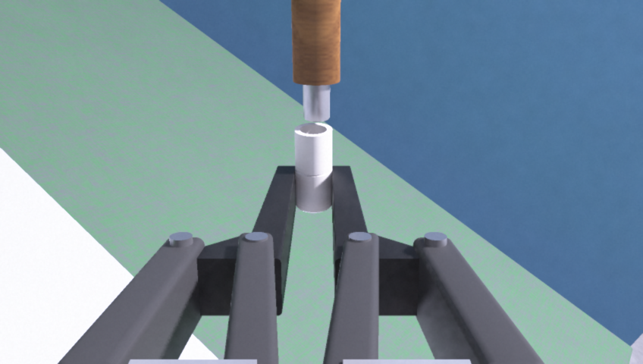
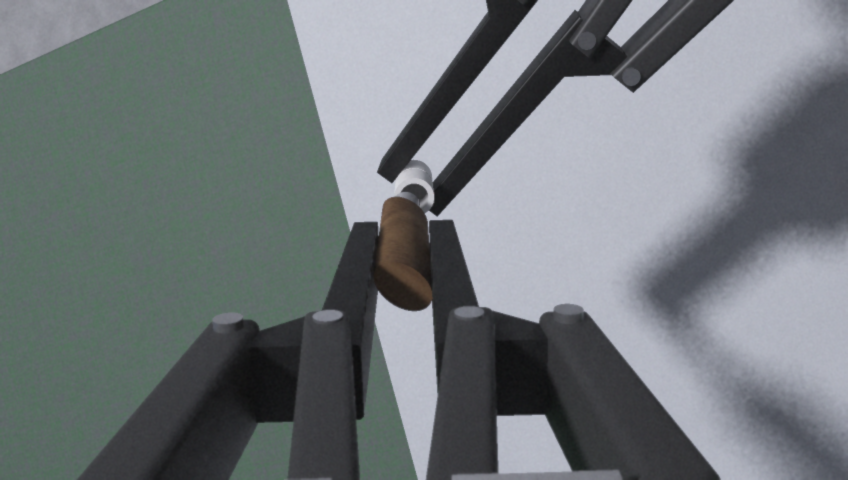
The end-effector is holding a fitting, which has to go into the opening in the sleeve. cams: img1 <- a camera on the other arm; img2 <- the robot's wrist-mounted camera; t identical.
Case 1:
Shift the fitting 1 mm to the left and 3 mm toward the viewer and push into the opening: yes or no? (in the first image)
Yes. It's already straight, so go ahead.

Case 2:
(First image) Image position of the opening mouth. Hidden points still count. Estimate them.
(313, 129)

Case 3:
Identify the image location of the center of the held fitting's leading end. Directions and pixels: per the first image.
(316, 117)

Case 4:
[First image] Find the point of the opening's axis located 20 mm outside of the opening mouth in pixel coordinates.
(312, 59)

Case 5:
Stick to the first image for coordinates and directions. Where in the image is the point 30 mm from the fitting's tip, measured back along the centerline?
(315, 9)

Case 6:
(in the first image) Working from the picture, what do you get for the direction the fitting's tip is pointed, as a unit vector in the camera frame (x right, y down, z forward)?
[0.00, 0.90, 0.43]

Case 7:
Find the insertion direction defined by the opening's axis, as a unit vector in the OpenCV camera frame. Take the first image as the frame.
[0.00, 0.90, 0.43]

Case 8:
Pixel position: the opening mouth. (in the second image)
(414, 197)

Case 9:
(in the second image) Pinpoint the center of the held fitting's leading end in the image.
(405, 205)

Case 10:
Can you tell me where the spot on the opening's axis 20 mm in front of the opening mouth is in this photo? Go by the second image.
(414, 217)

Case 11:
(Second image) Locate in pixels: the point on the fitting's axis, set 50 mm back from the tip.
(403, 267)

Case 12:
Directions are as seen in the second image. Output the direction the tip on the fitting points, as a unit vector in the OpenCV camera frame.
[-0.02, -0.29, 0.96]

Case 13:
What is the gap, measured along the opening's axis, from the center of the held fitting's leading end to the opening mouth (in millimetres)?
3 mm

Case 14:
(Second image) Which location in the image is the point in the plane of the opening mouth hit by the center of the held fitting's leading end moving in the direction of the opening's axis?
(405, 202)

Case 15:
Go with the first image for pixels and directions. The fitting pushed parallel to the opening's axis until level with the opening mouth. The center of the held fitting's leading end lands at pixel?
(316, 126)
